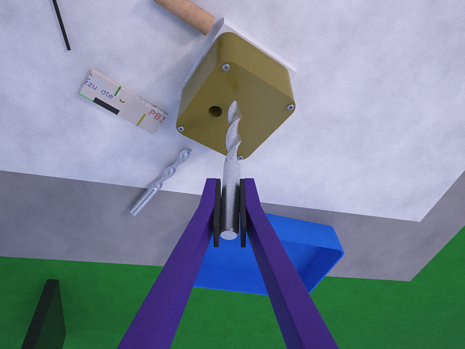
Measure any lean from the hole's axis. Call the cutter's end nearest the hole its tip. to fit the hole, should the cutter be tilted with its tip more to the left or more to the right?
left
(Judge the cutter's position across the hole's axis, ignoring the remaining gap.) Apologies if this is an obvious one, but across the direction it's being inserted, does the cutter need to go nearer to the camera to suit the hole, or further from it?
further
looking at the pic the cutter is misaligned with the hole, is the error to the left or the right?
to the right
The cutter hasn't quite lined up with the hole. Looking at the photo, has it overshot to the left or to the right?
It has overshot to the right.
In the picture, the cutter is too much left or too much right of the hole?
Too much right
